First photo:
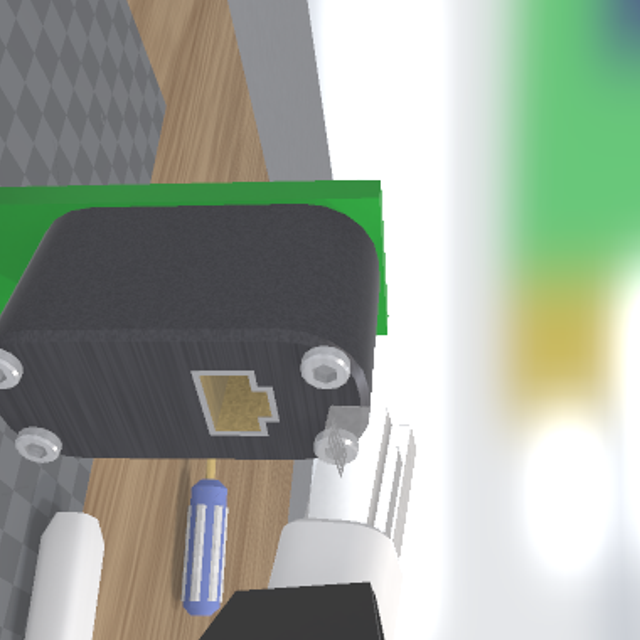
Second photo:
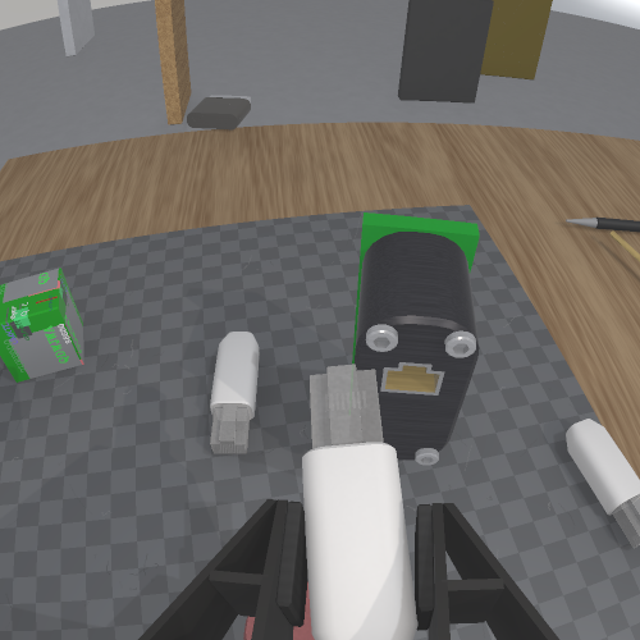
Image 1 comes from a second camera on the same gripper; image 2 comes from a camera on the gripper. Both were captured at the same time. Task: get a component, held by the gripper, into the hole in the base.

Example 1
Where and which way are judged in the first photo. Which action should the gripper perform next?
Tilt the component's back end 4° right and 9° towards the camera, pivoting on its leading end. Turn it 6° clockwise, as seen from its back end. Move the component 18.2 mm left and 20.3 mm away from the camera. Then push it straight in.
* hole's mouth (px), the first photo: (231, 404)
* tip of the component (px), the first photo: (368, 433)
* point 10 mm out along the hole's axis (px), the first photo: (219, 456)
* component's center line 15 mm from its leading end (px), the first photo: (345, 550)
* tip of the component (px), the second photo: (343, 381)
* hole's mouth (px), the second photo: (411, 381)
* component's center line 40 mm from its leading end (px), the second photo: (363, 606)
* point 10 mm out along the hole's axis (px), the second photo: (412, 416)
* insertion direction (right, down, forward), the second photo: [0.02, -0.76, 0.65]
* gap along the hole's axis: 19.0 mm
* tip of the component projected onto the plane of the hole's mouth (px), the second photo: (350, 308)
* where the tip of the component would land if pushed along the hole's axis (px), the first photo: (376, 325)
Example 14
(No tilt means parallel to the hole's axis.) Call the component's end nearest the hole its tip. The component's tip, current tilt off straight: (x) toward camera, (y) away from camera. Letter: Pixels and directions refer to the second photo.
x
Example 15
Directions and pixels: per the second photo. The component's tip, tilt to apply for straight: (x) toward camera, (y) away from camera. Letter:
y
